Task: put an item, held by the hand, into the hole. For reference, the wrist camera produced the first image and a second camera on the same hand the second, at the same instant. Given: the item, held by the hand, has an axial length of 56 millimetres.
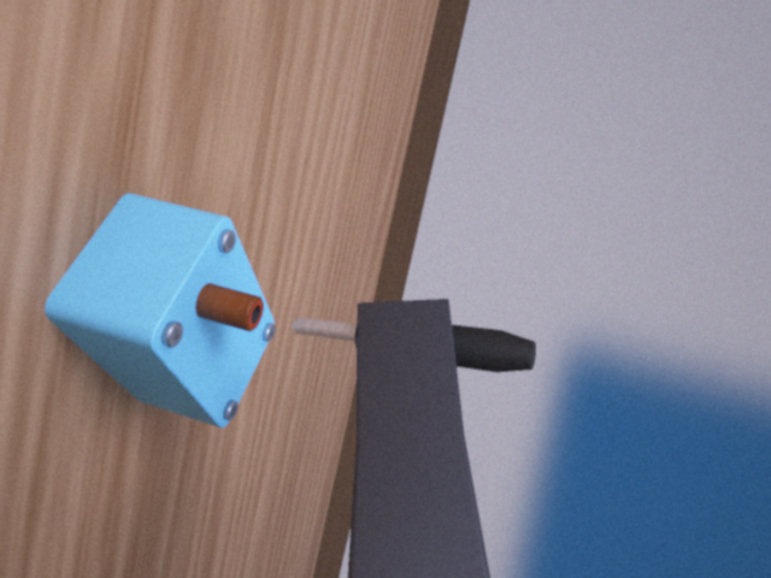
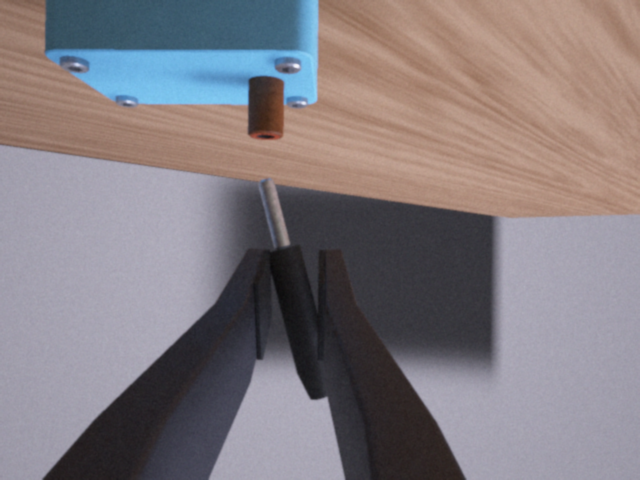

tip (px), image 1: (296, 325)
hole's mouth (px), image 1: (255, 314)
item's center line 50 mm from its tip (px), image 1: (502, 351)
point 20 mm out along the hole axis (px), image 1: (331, 335)
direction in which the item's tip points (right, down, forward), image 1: [-0.91, -0.08, 0.41]
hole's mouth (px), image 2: (265, 136)
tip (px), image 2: (265, 179)
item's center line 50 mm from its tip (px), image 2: (314, 371)
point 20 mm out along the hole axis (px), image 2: (264, 215)
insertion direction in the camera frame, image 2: [0.01, -1.00, 0.01]
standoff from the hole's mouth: 10.9 mm
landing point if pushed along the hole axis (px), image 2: (265, 136)
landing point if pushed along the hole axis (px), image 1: (255, 314)

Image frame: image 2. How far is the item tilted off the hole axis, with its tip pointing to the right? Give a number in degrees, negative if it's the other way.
-15

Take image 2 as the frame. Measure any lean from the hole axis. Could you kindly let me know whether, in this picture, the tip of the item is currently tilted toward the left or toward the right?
The tip is tilted toward the left.

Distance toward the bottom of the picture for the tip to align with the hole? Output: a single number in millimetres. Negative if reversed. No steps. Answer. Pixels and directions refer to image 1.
0.1
